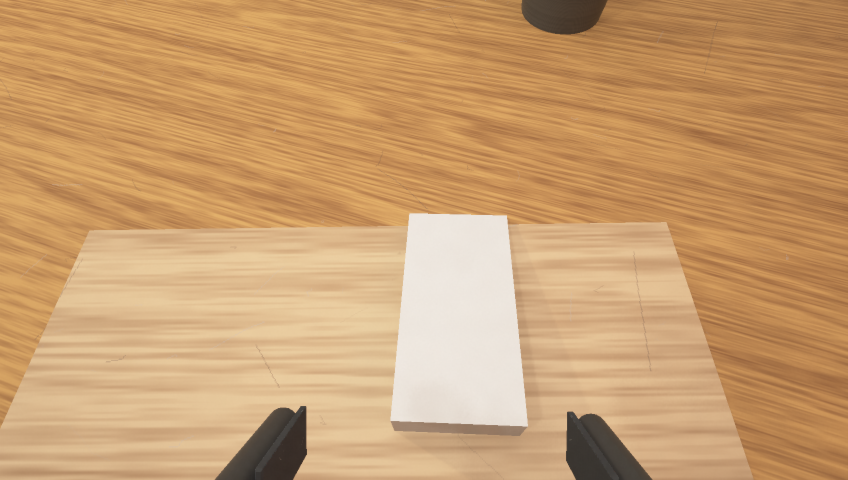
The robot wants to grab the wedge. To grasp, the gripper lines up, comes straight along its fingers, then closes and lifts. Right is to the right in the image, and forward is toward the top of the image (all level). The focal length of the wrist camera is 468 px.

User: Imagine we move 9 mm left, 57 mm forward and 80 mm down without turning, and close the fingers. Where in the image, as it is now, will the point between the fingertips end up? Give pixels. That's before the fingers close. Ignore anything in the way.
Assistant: (415, 336)

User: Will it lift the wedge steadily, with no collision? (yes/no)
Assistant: no

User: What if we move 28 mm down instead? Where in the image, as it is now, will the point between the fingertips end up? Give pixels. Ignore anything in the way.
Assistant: (435, 449)

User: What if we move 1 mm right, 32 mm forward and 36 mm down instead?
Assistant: (437, 359)

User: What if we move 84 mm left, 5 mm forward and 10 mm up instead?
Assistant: (110, 406)
